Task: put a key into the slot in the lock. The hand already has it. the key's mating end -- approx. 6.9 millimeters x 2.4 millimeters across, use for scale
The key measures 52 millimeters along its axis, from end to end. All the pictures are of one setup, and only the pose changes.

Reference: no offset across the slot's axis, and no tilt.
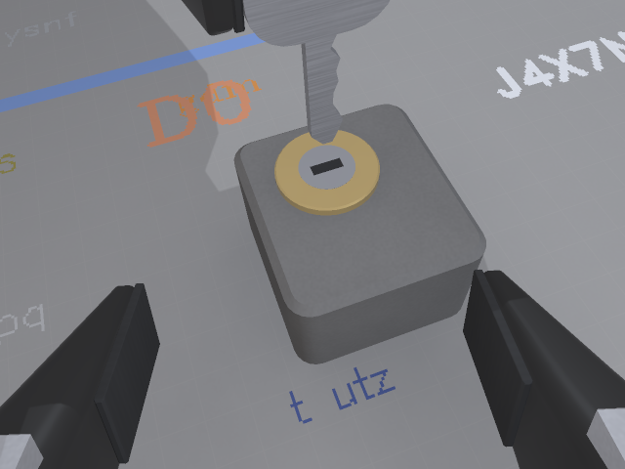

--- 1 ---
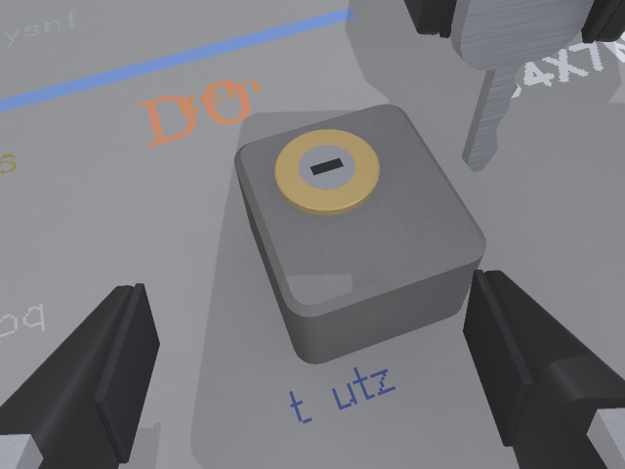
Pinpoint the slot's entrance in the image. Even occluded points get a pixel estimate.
(326, 166)

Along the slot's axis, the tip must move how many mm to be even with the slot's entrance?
1.1 mm

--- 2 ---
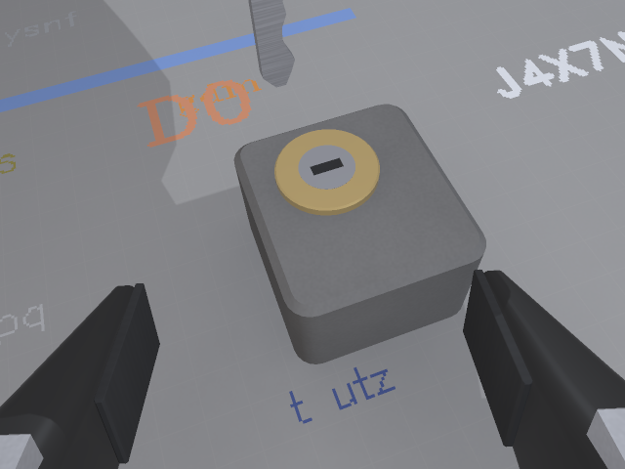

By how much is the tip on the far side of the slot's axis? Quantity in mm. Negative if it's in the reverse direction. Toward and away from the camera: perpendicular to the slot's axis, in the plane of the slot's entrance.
+7.1

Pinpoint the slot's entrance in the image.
(326, 166)

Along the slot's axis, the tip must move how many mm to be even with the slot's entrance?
19.0 mm

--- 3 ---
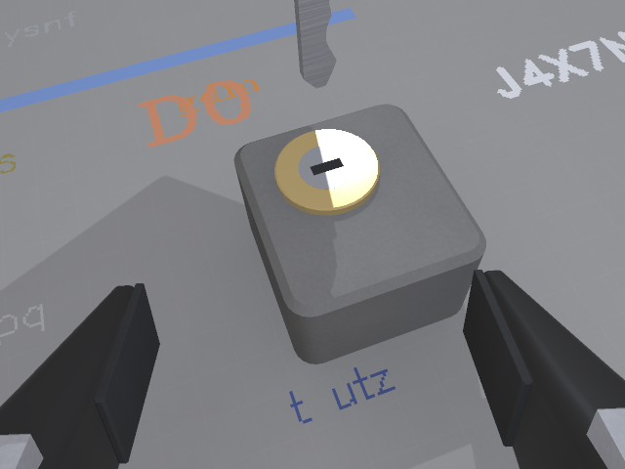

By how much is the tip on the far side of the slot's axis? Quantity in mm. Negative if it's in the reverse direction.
+5.6

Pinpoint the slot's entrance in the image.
(326, 166)

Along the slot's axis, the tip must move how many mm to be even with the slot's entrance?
19.2 mm

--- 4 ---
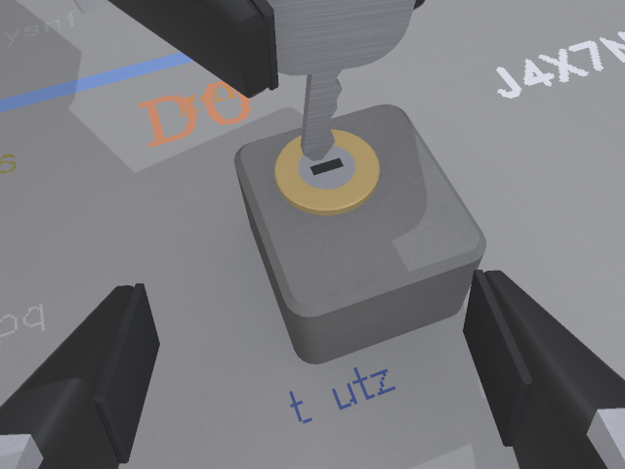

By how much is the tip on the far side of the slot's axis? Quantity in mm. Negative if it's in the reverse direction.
+0.1

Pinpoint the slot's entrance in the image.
(326, 166)

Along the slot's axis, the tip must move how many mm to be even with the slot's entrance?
3.6 mm

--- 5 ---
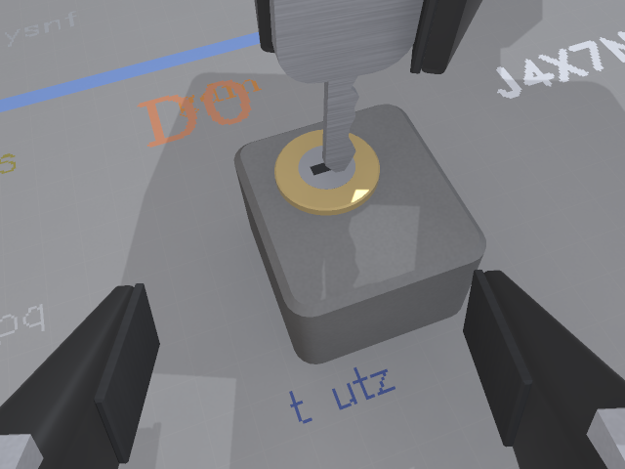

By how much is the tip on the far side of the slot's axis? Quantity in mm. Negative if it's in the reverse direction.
-0.6

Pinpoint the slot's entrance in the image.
(326, 166)

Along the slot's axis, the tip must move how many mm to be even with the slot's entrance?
0.2 mm

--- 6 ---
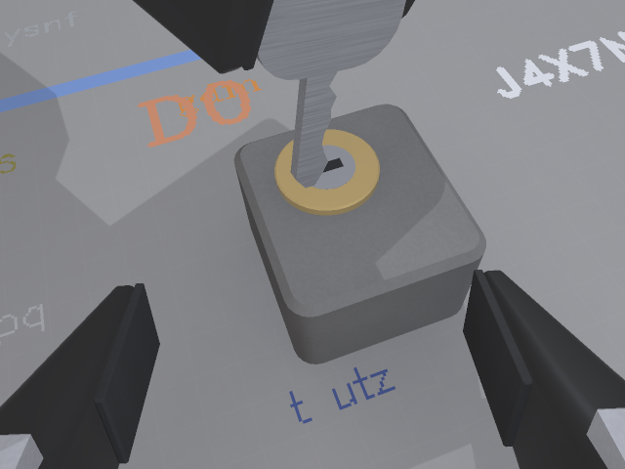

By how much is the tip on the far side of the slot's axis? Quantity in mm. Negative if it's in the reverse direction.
-10.8

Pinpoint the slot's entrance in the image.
(326, 166)

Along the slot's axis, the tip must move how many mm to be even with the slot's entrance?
8.2 mm

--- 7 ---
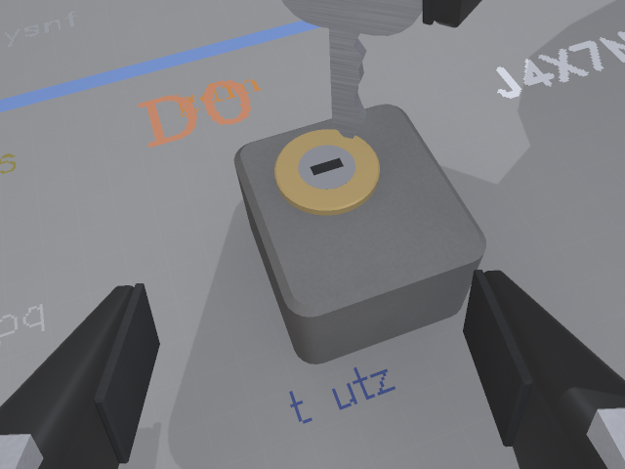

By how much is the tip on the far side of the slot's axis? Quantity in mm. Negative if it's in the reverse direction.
+2.4

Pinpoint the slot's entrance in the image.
(326, 166)

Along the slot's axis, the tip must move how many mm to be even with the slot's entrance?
7.8 mm
